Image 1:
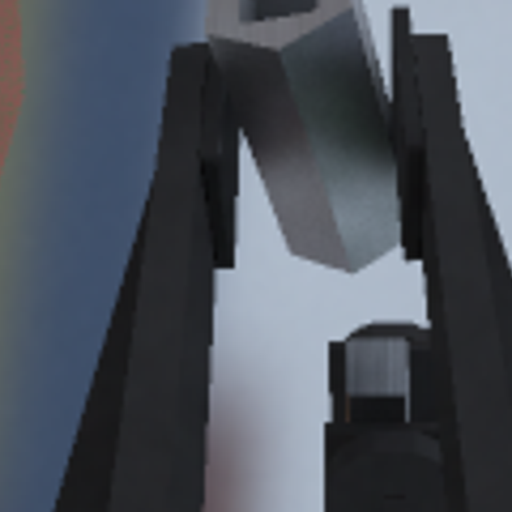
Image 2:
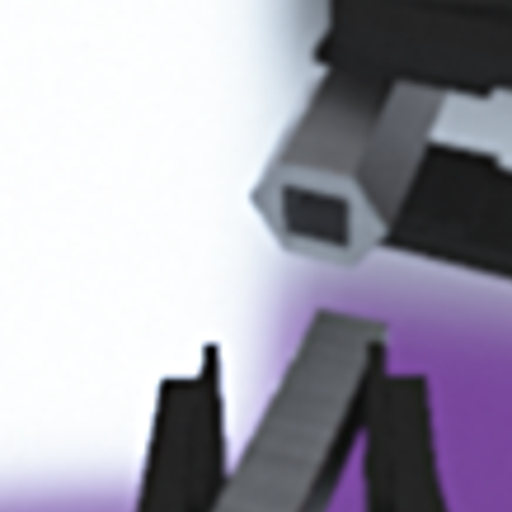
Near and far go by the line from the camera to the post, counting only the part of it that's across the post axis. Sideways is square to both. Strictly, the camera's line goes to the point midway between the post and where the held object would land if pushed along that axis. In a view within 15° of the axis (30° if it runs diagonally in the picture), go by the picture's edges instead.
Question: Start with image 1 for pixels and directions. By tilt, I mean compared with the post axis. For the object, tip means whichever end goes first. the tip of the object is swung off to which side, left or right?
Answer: right

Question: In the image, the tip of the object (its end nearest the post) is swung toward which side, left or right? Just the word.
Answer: right

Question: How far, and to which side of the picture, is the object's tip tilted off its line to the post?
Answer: 10° to the right

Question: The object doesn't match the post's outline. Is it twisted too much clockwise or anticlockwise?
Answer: anticlockwise

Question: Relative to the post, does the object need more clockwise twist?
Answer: Yes.

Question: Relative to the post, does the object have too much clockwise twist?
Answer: No.

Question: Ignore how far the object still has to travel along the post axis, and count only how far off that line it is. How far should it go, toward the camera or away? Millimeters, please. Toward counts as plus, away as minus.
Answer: +12 mm

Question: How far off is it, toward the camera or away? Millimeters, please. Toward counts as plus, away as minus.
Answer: -12 mm

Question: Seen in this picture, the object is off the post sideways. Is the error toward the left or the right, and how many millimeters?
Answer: Toward the left, 3 mm
